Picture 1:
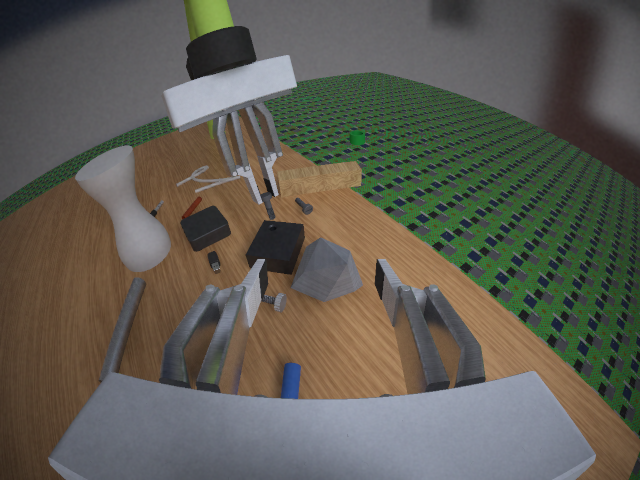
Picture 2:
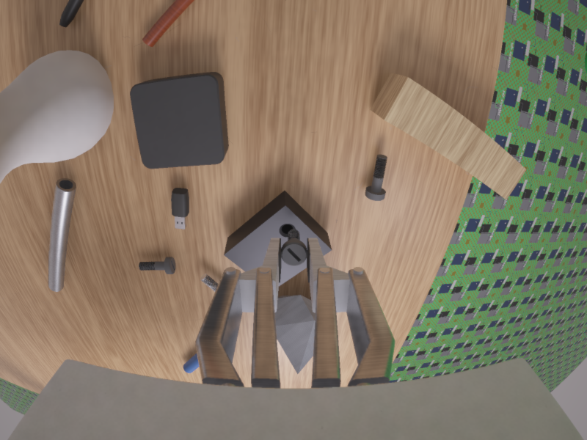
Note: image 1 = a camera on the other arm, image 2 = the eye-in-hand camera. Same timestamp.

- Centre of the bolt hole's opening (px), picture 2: (287, 230)
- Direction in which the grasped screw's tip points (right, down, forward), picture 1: [0.21, 0.81, 0.54]
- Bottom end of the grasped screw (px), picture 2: (293, 234)

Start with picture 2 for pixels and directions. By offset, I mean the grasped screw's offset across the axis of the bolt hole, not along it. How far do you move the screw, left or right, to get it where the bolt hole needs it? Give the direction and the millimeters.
4.2 mm left

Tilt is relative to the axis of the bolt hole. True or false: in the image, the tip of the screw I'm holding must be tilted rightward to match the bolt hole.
False

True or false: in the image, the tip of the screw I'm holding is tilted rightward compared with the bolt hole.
True
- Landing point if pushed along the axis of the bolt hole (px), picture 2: (293, 226)
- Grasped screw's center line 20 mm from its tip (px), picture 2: (294, 246)
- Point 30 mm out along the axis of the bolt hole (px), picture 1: (268, 207)

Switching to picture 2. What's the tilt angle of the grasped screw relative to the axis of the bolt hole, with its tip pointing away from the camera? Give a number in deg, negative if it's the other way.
13.3

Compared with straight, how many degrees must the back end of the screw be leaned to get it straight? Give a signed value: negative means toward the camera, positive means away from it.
+13.3°

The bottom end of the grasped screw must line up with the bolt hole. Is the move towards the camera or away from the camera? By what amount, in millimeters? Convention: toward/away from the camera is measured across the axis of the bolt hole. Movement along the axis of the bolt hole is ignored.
Away, 3.4 mm

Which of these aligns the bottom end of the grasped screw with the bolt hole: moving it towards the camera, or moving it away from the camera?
Away
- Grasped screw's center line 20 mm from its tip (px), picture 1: (267, 203)
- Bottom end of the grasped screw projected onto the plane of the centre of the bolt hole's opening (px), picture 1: (273, 224)
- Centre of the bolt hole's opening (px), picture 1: (272, 227)
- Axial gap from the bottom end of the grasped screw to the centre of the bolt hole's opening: 10.3 mm
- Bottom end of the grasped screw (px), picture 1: (272, 218)

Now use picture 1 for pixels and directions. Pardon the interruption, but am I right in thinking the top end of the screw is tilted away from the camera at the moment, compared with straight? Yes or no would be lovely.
Yes

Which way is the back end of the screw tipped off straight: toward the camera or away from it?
The back end is tipped away from the camera.
